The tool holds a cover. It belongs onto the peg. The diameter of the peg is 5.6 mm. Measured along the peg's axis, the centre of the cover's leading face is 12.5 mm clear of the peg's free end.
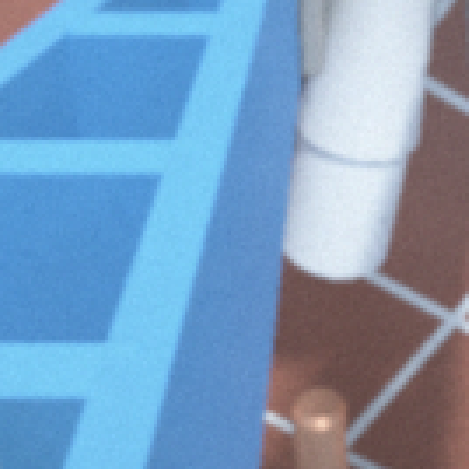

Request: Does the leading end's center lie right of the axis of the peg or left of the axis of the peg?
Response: right
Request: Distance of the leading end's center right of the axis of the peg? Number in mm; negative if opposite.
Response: 2
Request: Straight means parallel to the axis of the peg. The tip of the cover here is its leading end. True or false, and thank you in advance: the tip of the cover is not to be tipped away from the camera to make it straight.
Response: False
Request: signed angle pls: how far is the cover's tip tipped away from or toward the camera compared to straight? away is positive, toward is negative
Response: -2°
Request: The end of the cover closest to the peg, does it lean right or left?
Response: It leans left.
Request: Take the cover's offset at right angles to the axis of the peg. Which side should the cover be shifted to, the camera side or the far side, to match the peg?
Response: The camera side, 10 mm.
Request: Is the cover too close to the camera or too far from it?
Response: Too far
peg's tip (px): [319, 402]
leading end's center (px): [333, 245]
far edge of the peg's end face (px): [318, 388]
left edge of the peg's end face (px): [299, 404]
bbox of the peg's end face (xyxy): [299, 388, 338, 417]
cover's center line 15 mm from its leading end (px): [357, 125]
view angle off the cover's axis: 54 deg
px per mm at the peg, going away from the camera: 7.4
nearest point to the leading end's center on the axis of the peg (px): [315, 308]
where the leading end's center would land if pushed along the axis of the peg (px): [335, 335]
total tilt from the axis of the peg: 11 deg
